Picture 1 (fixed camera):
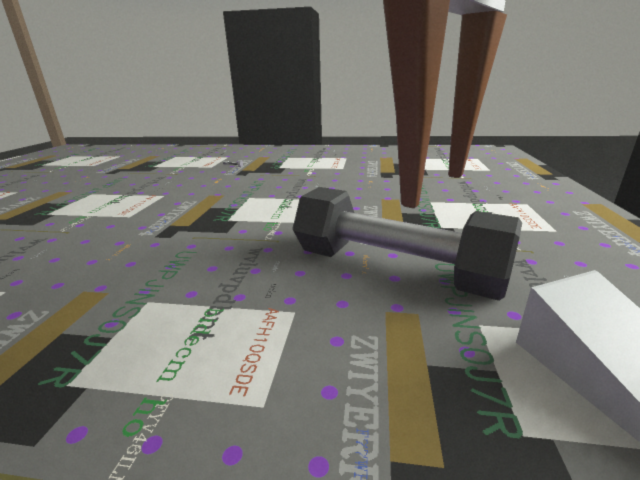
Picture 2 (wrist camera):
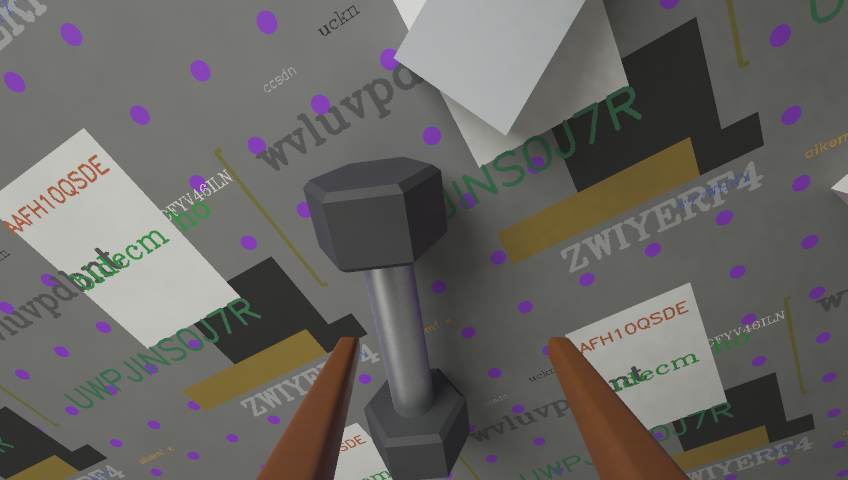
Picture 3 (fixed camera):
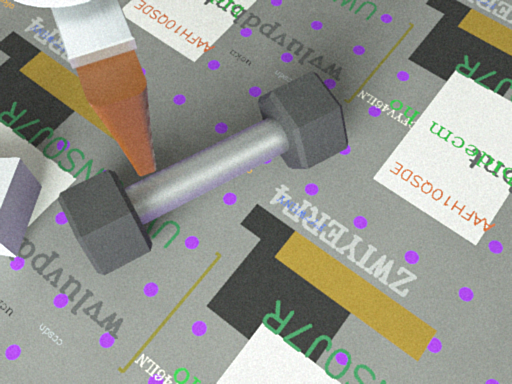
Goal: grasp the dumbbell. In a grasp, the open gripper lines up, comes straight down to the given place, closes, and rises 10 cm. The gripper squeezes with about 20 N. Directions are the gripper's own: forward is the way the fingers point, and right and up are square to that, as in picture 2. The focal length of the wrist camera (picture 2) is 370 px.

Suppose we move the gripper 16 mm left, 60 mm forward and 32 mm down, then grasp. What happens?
It's held firmly, and lifts cleanly.
